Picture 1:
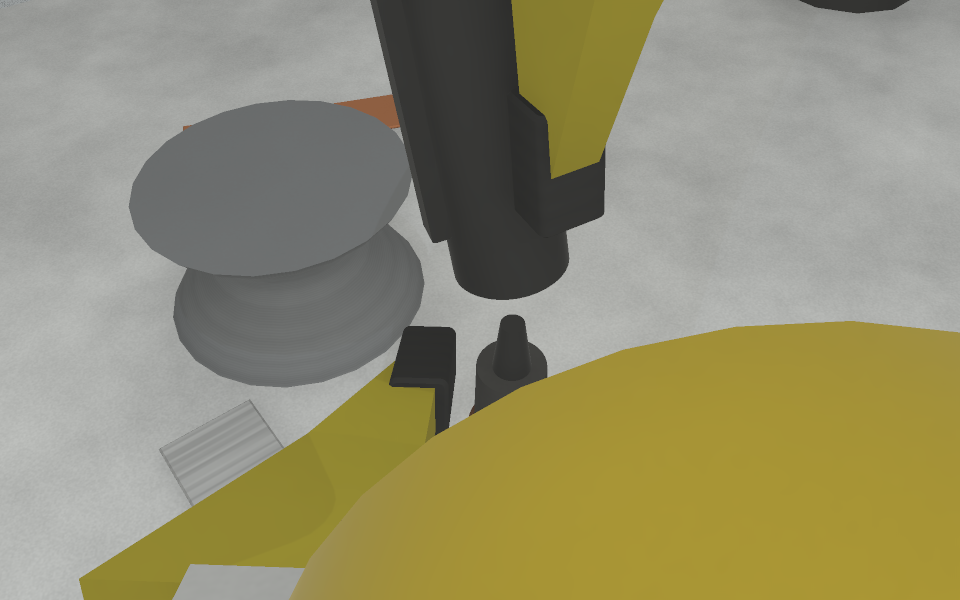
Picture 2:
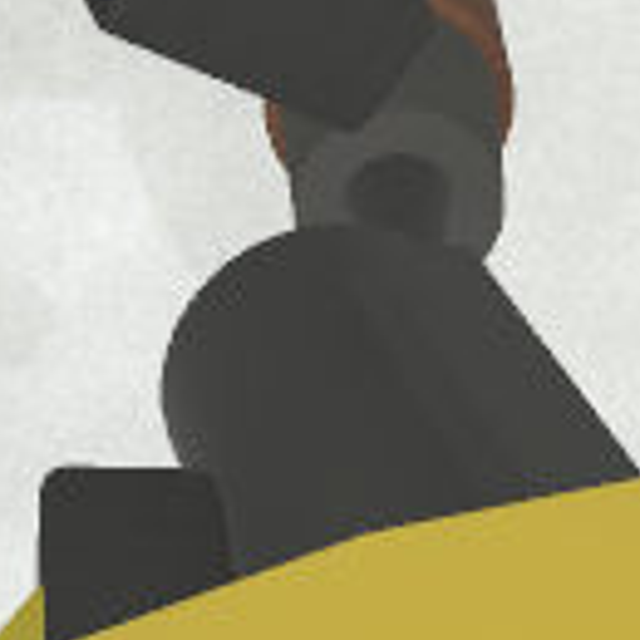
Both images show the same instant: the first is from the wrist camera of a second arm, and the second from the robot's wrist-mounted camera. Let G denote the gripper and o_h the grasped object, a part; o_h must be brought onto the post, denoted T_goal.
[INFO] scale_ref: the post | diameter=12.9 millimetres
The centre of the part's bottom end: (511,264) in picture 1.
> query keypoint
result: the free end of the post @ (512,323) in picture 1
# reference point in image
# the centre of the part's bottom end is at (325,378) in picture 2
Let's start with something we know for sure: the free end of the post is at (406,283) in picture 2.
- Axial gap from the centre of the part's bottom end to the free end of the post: 18.0 mm
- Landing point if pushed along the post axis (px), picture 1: (509,351)
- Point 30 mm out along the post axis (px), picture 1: (516,167)
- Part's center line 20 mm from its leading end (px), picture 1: (489,130)
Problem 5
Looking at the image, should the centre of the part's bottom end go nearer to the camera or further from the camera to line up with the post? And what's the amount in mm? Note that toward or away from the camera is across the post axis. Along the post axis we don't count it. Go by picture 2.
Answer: 3.7 mm further
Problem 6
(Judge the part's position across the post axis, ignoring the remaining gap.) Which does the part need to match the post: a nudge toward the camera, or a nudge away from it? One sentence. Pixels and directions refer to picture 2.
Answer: It needs a nudge away from the camera.
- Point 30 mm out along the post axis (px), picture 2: (434,573)
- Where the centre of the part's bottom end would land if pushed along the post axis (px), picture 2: (320,225)
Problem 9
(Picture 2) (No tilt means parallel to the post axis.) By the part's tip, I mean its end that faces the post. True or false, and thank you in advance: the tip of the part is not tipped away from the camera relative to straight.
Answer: False
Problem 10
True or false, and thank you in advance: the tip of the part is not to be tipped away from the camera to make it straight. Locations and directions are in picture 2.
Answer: True
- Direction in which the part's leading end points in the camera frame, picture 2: [-0.07, -0.38, 0.92]
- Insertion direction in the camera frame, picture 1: [0.01, 0.69, 0.72]
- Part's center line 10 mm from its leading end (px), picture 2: (375,469)
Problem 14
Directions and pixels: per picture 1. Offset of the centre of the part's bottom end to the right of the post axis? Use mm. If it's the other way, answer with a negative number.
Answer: -0.4
